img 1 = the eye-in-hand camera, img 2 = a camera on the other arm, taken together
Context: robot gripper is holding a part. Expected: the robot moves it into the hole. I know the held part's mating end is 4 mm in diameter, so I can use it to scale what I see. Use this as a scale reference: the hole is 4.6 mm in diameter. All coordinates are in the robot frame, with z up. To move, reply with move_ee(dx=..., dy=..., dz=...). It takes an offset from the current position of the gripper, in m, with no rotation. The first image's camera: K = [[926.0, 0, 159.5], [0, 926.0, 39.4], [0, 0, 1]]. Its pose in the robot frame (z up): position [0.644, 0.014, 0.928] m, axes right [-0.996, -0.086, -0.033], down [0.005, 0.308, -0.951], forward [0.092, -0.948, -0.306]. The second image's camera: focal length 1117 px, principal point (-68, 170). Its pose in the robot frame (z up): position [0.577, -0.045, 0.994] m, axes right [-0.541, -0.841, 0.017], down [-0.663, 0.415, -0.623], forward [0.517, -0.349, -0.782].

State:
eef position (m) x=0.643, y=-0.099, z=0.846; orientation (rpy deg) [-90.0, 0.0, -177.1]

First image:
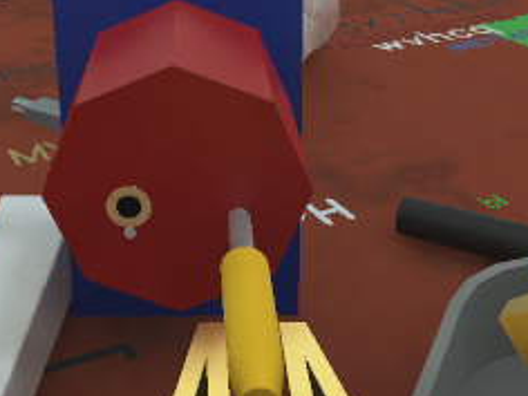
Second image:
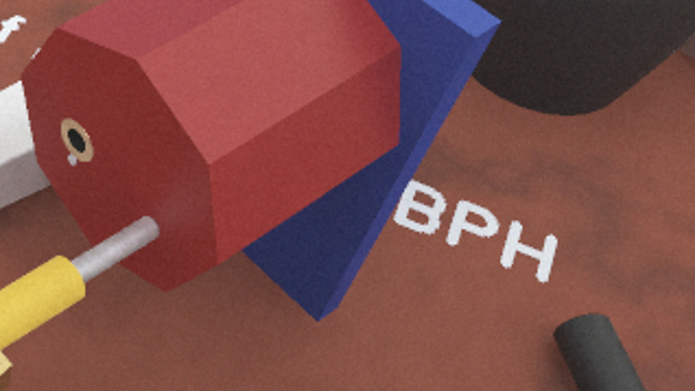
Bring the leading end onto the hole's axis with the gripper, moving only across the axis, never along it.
move_ee(dx=0.020, dy=0.001, dz=0.002)

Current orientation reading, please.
[-90.0, 0.0, -177.1]
